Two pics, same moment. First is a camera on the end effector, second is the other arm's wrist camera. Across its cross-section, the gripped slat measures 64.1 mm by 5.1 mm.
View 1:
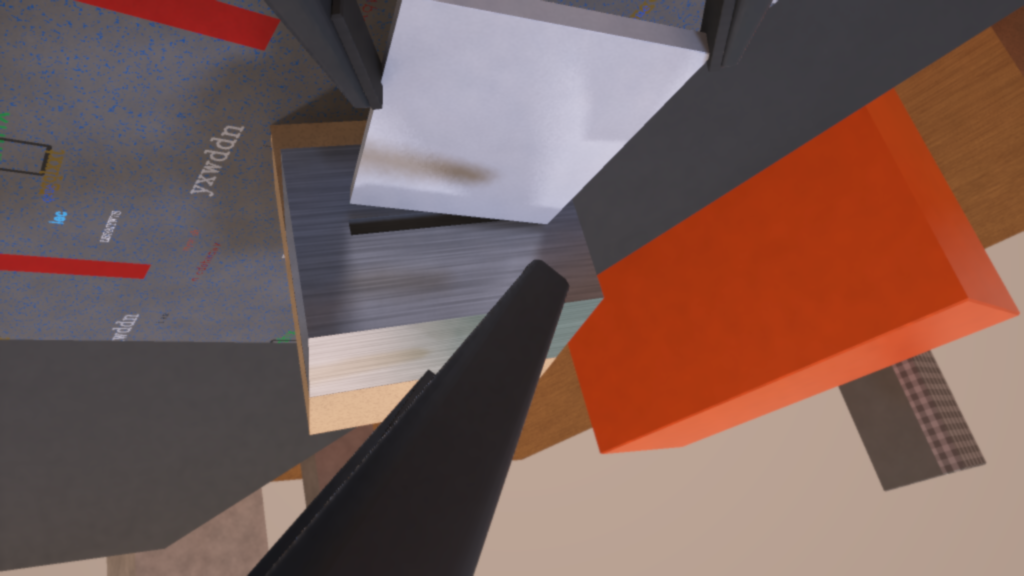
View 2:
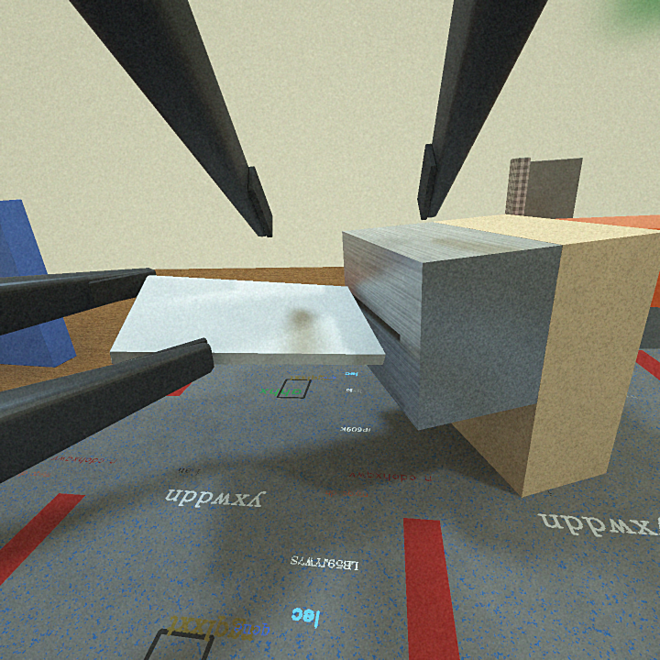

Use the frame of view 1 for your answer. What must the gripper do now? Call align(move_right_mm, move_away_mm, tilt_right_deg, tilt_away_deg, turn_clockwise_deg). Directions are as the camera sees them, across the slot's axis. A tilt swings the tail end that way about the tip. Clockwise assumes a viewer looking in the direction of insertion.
align(0.5, -1.4, -6, 9, -11)
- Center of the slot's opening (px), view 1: (450, 217)
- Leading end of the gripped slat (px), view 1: (452, 207)
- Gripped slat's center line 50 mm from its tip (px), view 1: (496, 134)
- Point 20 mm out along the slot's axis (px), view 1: (461, 183)
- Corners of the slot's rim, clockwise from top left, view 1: (348, 219), (541, 202), (545, 216), (350, 235)
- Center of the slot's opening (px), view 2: (371, 316)
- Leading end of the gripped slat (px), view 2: (363, 320)
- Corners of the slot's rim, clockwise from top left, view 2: (350, 292), (400, 334), (400, 348), (351, 302)
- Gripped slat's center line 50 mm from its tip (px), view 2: (256, 316)
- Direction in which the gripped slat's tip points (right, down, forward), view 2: [0.97, 0.03, 0.25]
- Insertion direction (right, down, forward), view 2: [0.97, -0.15, 0.21]
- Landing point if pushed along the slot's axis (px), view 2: (371, 318)
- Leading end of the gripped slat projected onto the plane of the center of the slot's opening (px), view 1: (450, 214)
